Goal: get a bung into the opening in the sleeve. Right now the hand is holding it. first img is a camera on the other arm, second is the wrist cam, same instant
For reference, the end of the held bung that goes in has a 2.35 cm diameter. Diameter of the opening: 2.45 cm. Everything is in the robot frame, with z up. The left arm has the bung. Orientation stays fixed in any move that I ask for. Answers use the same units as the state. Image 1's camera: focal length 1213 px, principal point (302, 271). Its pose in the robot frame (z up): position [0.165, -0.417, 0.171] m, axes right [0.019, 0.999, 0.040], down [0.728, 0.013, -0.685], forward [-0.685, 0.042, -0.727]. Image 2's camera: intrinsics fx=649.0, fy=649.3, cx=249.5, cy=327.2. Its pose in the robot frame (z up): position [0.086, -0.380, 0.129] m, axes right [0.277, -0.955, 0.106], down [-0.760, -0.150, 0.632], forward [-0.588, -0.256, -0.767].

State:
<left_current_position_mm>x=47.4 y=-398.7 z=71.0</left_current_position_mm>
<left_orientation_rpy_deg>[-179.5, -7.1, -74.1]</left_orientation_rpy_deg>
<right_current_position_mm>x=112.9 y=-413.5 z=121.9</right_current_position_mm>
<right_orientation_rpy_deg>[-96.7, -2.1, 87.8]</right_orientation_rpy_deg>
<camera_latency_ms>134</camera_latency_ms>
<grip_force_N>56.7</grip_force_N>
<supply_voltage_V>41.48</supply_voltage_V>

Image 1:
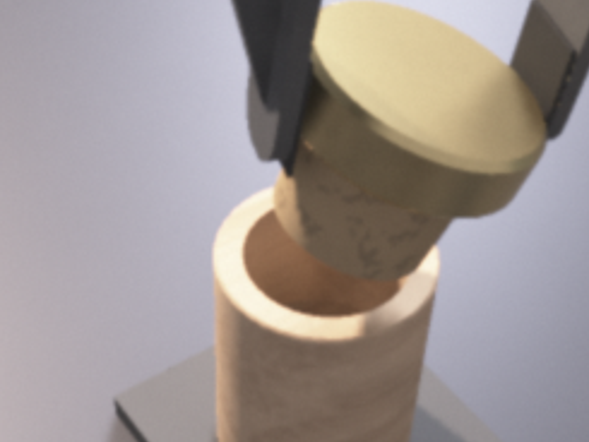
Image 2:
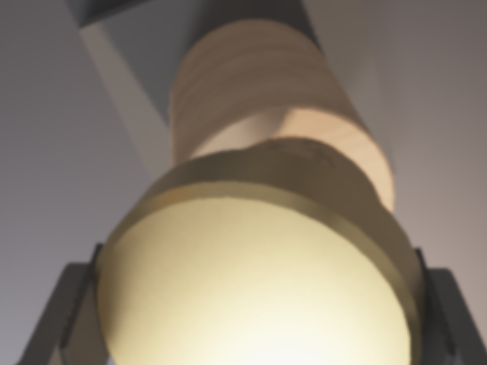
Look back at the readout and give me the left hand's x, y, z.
x=47.4 y=-398.7 z=71.0

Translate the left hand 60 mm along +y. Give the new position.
x=47.4 y=-338.7 z=71.0
